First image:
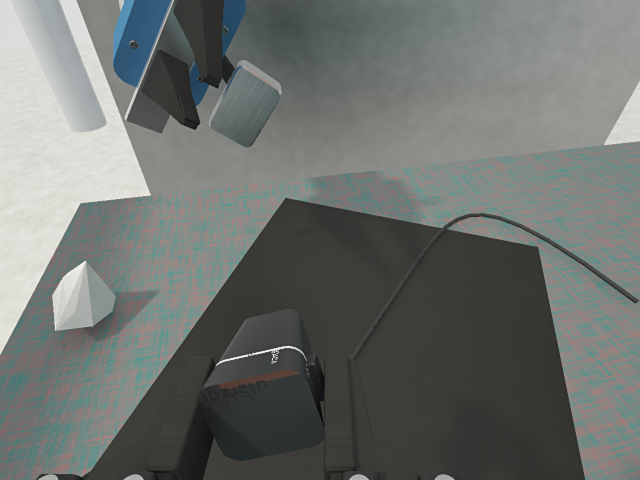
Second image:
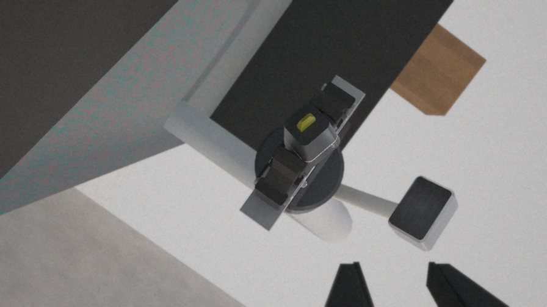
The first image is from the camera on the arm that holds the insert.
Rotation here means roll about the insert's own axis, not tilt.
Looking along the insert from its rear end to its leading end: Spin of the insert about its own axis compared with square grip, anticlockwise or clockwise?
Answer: Anticlockwise
